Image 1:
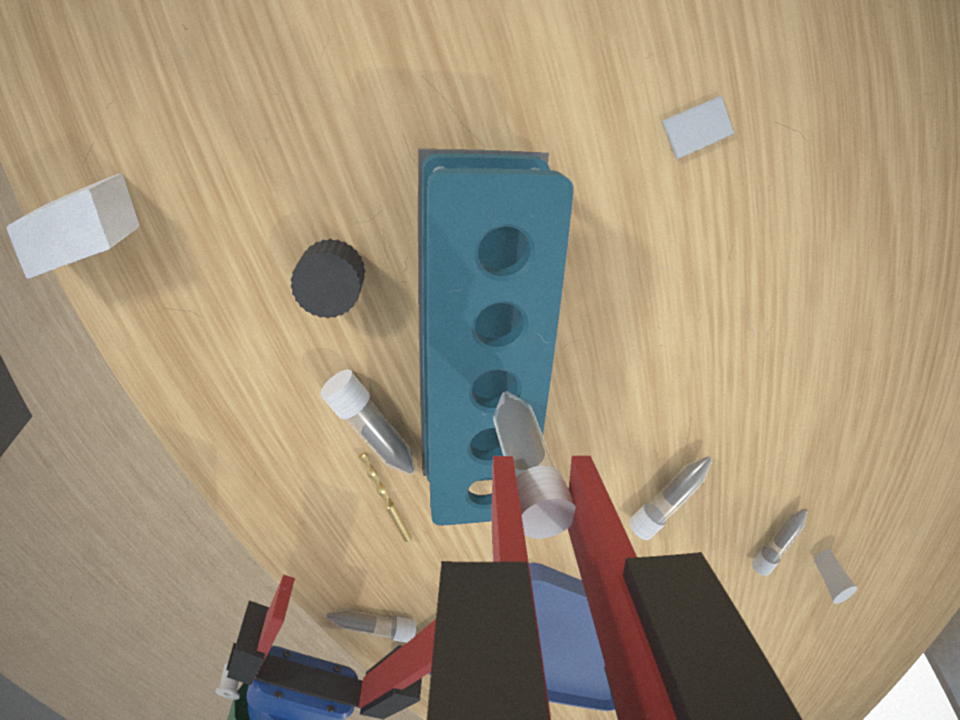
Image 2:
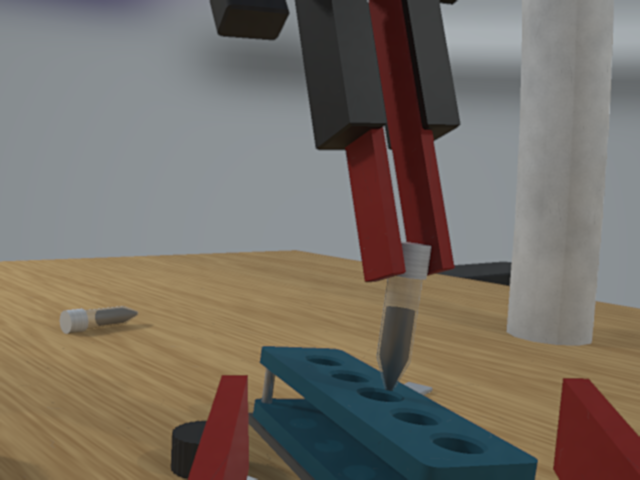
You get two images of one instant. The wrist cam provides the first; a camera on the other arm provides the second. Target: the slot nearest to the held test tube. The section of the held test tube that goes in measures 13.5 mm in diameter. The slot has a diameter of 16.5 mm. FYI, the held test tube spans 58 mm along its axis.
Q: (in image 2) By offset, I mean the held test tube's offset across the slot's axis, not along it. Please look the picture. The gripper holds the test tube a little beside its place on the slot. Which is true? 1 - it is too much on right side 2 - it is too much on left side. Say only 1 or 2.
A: 1
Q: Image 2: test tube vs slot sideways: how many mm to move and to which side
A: 3.1 mm, left
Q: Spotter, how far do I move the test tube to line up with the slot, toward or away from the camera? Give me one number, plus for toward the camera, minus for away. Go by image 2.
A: +1.5 mm
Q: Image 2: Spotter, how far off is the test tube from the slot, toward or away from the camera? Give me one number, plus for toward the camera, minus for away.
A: -1.5 mm
